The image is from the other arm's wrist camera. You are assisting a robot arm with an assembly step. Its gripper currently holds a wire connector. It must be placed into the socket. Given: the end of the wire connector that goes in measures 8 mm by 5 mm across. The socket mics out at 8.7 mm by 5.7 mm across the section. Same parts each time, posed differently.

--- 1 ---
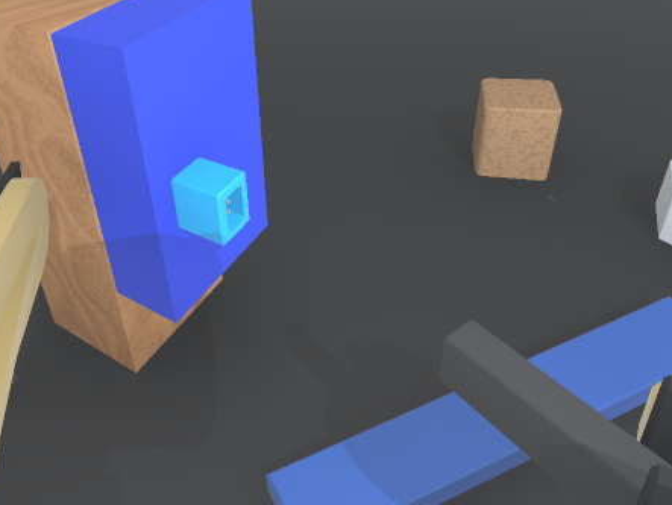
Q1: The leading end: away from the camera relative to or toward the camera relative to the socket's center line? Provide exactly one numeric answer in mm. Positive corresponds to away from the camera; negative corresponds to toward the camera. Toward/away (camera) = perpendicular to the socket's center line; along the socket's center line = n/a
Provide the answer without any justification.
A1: -22.9
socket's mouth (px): (235, 209)

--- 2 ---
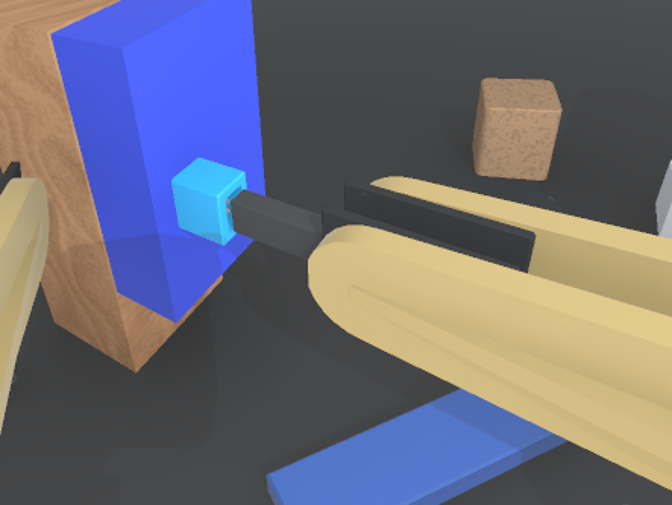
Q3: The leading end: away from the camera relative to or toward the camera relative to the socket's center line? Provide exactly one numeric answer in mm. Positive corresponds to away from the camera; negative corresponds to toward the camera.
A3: 0.0
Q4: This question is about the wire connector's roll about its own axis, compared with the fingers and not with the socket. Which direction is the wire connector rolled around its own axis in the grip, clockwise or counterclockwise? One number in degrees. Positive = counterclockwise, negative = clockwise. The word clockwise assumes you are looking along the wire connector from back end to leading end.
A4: 0
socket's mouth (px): (235, 209)

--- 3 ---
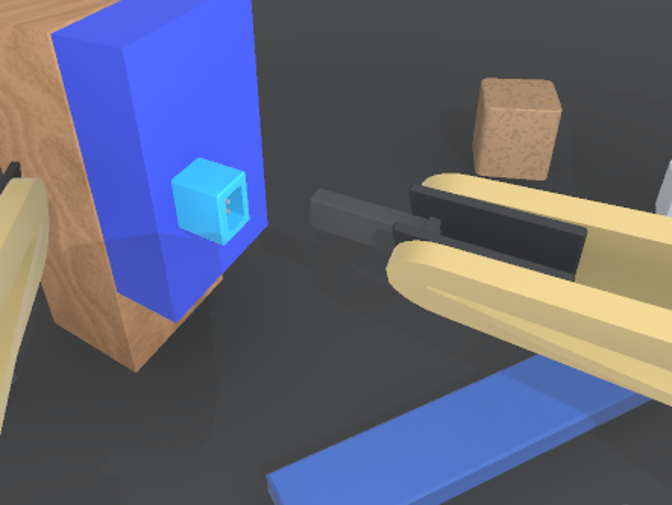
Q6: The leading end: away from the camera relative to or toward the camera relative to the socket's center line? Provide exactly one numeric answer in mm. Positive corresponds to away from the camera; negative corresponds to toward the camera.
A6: 22.8
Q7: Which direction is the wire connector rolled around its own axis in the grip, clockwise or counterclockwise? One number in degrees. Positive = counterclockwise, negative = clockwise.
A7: -22
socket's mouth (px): (235, 209)

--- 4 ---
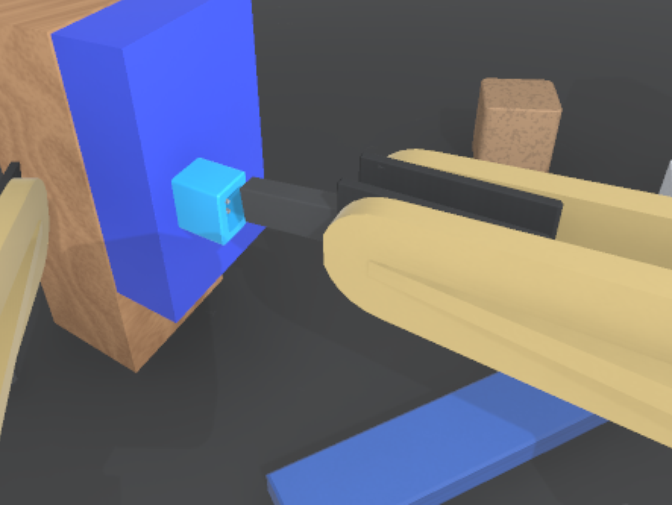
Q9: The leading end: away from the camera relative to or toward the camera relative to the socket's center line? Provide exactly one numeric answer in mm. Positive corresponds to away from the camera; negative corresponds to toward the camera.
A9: -2.6
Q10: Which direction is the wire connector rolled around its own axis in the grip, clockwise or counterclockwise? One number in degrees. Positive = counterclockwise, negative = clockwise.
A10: -2
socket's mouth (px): (235, 209)
